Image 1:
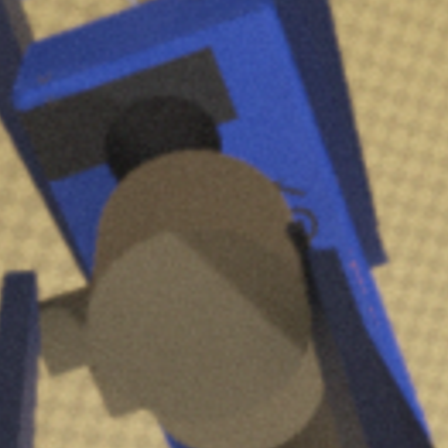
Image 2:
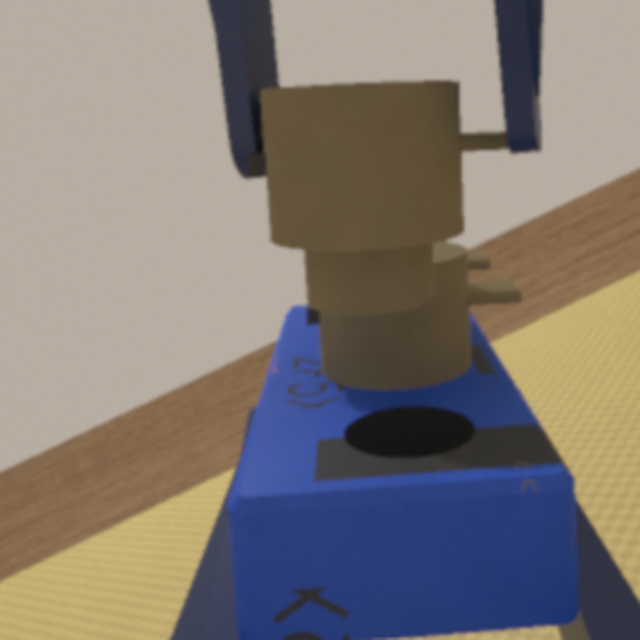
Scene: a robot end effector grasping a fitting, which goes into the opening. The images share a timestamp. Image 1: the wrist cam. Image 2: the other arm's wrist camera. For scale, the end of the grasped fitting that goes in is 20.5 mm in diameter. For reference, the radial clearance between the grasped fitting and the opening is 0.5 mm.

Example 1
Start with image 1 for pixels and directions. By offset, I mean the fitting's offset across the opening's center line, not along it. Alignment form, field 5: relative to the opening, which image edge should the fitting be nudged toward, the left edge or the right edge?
Left edge

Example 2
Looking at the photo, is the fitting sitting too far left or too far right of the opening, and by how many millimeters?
Too far right, 5.3 mm
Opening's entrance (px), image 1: (163, 149)
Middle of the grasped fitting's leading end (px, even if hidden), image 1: (195, 207)
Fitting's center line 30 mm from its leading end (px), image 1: (198, 311)
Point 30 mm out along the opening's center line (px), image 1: (162, 234)
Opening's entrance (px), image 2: (409, 430)
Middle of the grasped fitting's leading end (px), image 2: (370, 299)
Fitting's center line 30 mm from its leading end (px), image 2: (361, 110)
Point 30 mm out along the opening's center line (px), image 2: (400, 247)
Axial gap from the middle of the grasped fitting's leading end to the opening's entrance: 21.5 mm
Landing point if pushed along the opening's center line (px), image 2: (377, 428)
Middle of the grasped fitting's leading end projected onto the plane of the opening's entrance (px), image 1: (193, 148)

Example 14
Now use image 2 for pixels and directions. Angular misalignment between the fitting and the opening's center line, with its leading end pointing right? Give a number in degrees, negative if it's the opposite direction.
0
